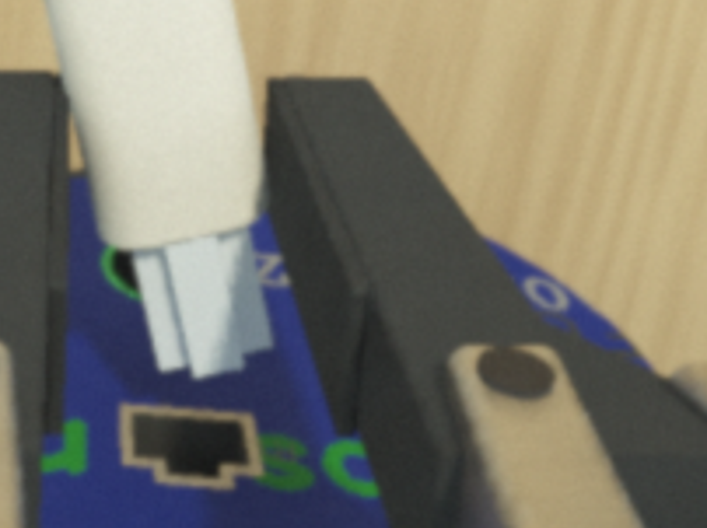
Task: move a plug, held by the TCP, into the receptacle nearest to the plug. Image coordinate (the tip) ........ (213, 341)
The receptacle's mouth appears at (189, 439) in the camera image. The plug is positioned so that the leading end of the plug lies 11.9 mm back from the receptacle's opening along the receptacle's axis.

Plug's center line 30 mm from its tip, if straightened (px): (253, 72)
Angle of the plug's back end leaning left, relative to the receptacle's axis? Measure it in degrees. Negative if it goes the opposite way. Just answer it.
+18.3
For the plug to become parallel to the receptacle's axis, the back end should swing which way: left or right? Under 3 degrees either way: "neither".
Right
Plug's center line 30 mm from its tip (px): (155, 77)
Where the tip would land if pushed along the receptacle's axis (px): (199, 440)
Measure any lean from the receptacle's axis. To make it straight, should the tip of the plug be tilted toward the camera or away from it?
The tip should be tilted 2.9° toward the camera.
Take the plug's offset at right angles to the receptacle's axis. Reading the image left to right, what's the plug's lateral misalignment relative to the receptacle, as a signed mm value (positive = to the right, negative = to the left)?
+1.0 mm
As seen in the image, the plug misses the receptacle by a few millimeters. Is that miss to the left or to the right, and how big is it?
To the right, 1.0 mm
